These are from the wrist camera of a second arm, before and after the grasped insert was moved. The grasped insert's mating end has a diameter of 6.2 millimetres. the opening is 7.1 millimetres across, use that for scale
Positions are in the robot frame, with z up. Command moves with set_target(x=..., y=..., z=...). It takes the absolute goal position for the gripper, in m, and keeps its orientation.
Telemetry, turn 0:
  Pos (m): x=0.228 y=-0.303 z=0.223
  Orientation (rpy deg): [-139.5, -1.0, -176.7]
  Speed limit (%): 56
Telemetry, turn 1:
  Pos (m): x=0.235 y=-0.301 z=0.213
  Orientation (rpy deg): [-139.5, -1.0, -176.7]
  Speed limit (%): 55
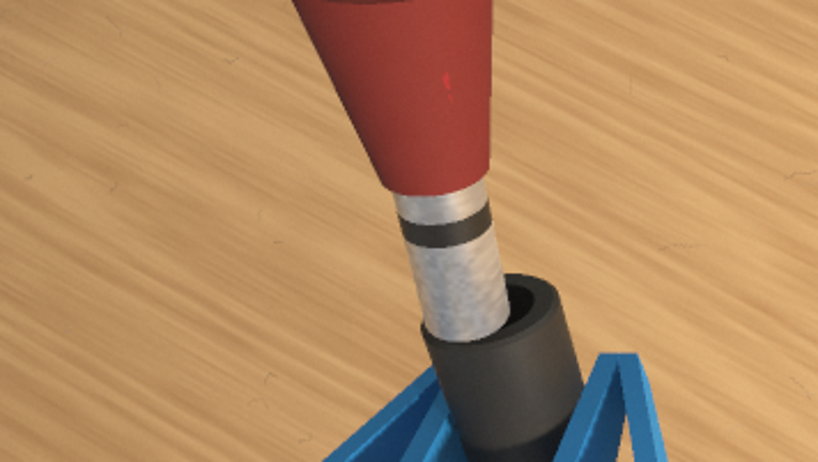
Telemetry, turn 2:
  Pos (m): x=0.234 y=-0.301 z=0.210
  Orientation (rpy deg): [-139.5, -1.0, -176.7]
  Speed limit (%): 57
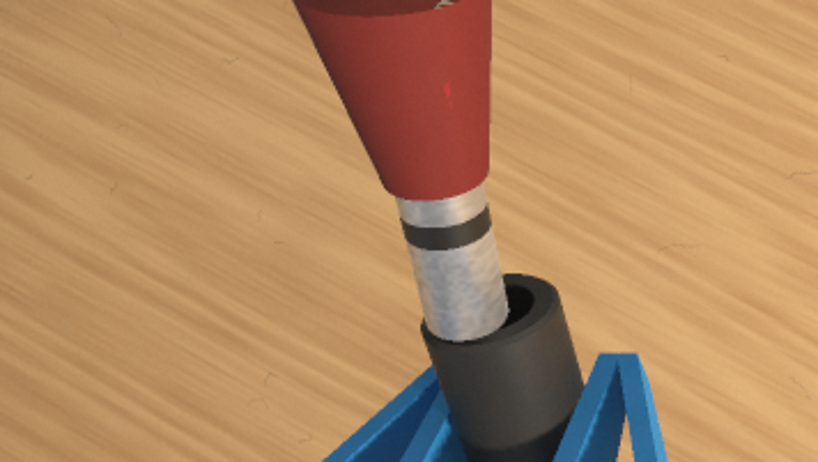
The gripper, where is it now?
x=0.234 y=-0.301 z=0.210
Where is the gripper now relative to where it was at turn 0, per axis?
x=0.006 y=0.002 z=-0.013
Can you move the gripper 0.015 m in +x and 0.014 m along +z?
set_target(x=0.249, y=-0.301, z=0.224)
